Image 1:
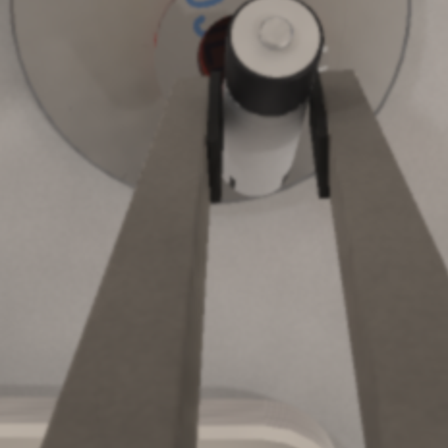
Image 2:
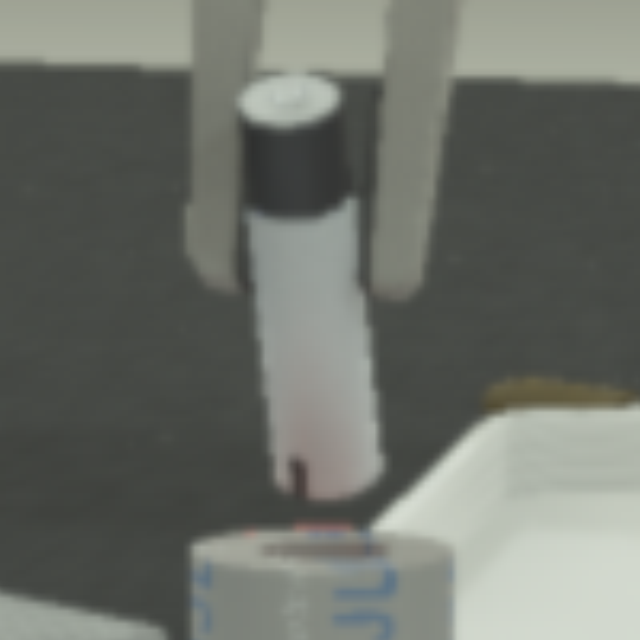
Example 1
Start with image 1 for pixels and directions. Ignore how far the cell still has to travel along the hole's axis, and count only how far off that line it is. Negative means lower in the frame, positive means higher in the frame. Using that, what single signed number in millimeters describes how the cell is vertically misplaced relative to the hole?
-14.9 mm
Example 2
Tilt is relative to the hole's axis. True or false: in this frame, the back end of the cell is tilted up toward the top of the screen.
True
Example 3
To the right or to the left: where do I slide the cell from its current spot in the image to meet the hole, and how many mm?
To the left, 2.0 mm
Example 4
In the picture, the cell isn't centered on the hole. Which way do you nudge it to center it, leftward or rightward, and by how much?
Leftward, 2.0 mm
